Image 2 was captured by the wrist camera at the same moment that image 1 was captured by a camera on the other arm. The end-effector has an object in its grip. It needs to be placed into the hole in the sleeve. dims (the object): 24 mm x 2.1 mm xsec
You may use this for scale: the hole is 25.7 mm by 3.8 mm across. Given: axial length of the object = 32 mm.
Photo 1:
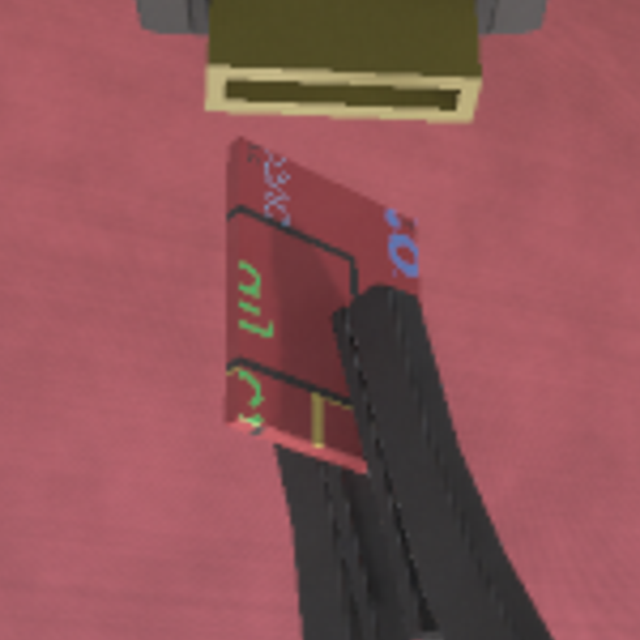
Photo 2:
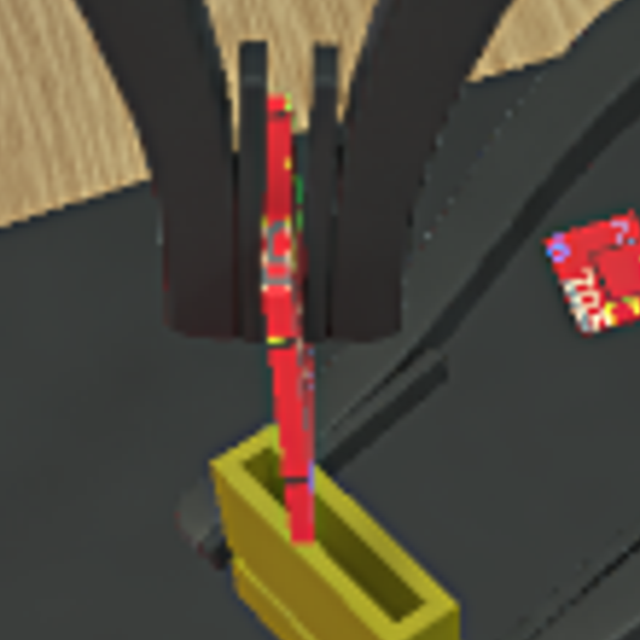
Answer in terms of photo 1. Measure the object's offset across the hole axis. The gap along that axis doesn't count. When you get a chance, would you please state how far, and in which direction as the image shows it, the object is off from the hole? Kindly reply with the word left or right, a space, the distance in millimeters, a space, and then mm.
left 2.0 mm
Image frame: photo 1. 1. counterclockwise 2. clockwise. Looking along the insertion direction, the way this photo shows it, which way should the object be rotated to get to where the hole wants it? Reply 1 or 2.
1
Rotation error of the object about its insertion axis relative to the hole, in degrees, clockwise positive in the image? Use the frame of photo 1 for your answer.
+36
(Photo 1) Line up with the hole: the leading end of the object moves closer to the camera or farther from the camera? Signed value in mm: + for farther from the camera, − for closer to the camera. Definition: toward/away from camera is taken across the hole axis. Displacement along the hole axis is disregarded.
-0.3
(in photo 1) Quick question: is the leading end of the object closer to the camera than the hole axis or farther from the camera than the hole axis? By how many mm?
0.3 mm farther
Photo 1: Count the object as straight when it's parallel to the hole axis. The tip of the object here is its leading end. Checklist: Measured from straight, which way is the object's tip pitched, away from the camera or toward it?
The tip is pitched 2° away from the camera.
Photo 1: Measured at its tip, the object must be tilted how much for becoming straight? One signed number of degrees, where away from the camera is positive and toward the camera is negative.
-2°
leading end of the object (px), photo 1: (324, 183)
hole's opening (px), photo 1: (342, 94)
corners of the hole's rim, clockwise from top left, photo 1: (225, 78), (460, 89), (455, 110), (224, 100)
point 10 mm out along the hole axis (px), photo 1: (343, 169)
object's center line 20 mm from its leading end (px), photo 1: (330, 347)
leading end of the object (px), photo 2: (302, 444)
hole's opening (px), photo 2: (330, 531)
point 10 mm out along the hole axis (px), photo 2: (320, 464)
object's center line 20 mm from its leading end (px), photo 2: (287, 291)
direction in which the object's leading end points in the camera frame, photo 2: [0.07, 0.60, 0.80]
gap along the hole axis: 11.6 mm
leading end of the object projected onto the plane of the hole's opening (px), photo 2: (314, 521)
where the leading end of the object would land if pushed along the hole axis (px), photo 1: (324, 96)
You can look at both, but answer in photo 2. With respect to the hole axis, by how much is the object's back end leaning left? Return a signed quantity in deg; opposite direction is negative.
-2
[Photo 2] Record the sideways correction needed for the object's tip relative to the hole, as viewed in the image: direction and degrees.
Right, 2°
